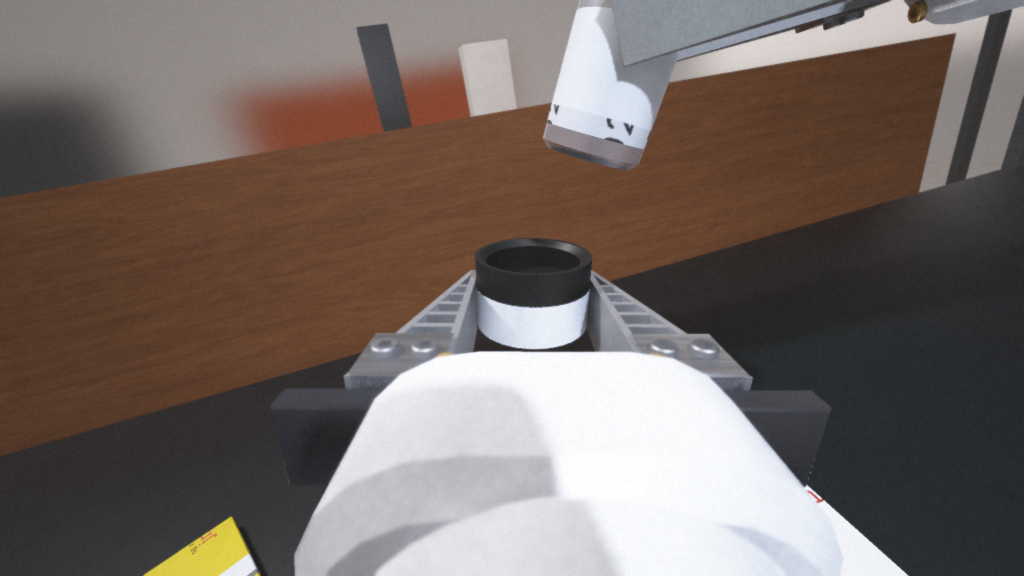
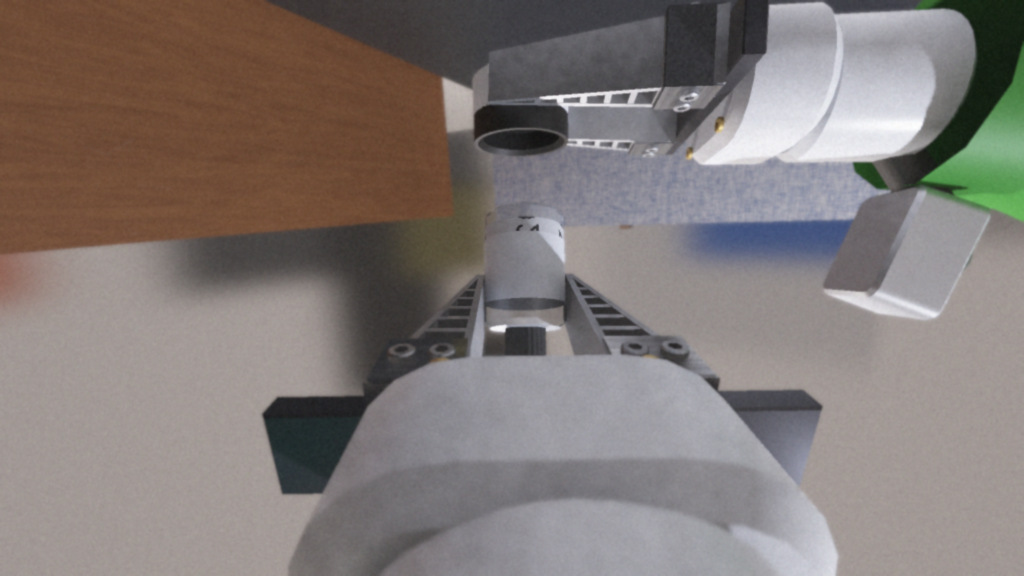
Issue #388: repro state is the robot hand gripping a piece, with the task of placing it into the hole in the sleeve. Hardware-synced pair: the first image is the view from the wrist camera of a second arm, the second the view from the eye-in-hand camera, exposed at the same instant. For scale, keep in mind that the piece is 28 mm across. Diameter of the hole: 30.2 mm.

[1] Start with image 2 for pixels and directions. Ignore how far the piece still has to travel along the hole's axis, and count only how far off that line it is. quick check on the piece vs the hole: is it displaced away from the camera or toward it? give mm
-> toward the camera, 15.1 mm
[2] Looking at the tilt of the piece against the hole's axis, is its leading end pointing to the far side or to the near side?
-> Far side
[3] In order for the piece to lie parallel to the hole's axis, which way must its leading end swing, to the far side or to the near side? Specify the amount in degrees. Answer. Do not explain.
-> Near side, 14 degrees
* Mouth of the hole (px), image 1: (533, 254)
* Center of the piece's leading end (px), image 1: (588, 157)
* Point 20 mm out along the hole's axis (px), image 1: (534, 190)
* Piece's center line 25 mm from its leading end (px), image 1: (618, 61)
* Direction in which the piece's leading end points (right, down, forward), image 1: [-0.24, 0.88, 0.40]
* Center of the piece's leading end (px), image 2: (523, 214)
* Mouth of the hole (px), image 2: (521, 144)
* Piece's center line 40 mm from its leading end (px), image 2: (525, 324)
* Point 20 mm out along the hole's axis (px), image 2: (522, 195)
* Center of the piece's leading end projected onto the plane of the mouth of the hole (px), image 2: (521, 131)
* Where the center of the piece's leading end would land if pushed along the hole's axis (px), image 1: (581, 256)
